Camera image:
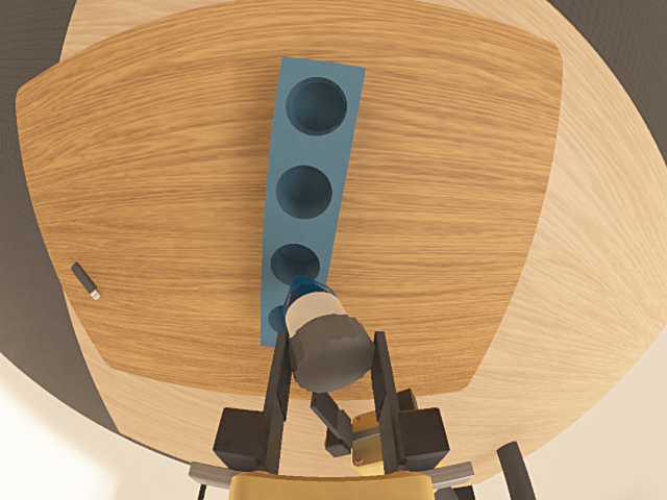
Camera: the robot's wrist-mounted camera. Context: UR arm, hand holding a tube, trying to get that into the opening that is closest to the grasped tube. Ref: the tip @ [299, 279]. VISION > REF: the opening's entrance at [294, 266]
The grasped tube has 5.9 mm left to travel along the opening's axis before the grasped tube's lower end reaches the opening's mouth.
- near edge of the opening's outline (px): [299, 244]
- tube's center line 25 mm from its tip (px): [309, 305]
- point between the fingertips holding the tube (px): [331, 350]
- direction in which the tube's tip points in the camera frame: [-0.32, -0.45, 0.83]
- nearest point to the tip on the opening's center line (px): [293, 271]
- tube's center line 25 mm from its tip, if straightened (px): [294, 306]
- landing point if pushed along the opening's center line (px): [299, 273]
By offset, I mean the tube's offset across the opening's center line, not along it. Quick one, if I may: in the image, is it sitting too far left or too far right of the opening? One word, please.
right
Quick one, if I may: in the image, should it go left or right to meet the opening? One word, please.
left
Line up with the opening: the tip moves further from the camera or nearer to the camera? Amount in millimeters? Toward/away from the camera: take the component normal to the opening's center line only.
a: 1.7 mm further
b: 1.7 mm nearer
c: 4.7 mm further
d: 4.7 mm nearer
d
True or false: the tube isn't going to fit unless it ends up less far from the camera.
True
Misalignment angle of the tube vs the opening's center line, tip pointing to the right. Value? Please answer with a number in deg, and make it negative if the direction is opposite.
-18
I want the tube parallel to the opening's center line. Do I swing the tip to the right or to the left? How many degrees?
18 degrees right
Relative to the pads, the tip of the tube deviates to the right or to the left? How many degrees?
18 degrees left
